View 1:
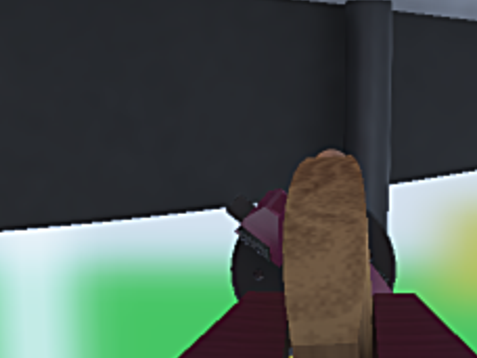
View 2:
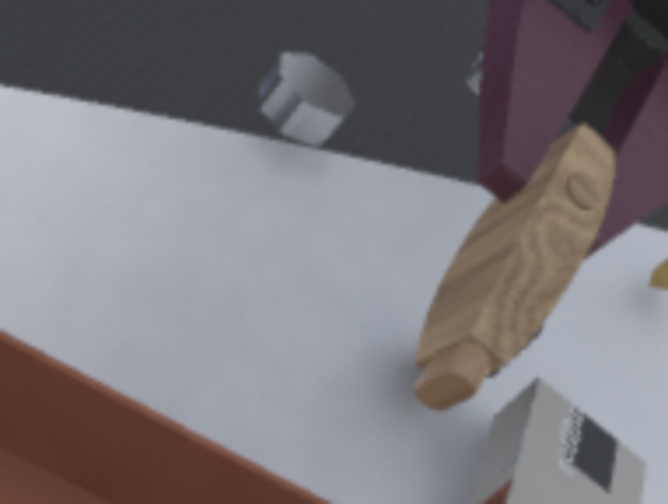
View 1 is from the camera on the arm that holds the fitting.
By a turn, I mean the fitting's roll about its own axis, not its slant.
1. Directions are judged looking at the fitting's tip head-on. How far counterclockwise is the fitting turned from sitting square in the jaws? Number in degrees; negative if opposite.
-5
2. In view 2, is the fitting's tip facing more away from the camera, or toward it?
toward
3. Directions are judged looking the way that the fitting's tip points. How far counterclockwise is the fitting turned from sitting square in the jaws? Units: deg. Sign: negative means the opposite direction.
5
